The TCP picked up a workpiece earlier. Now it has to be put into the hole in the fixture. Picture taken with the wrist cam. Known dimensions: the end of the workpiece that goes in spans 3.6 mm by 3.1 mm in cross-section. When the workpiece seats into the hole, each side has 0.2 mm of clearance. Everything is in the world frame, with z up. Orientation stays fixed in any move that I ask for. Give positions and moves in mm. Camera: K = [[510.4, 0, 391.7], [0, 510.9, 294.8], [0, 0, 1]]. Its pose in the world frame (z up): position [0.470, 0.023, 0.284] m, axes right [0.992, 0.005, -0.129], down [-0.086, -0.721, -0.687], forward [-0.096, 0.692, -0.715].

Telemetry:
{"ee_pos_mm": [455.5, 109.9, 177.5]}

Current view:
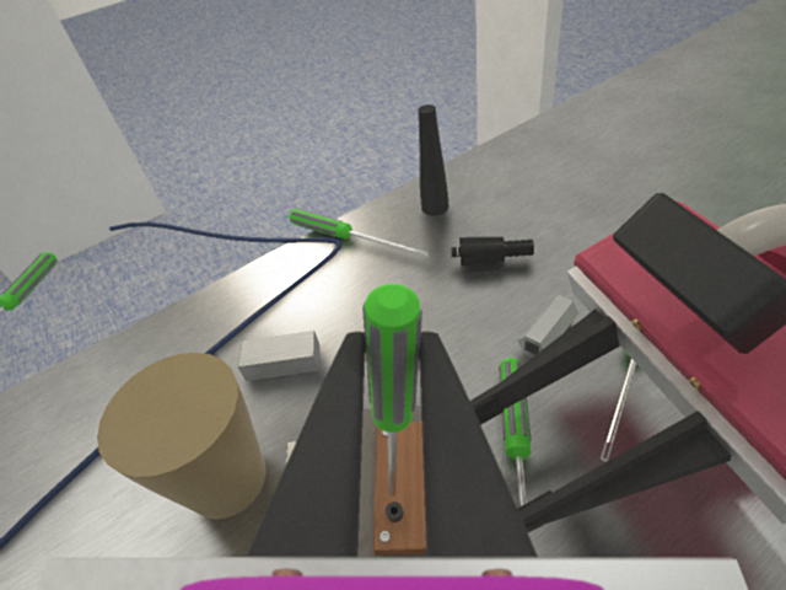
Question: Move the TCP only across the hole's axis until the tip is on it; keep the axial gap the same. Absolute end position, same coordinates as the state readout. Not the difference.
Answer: [454.0, 108.9, 177.5]
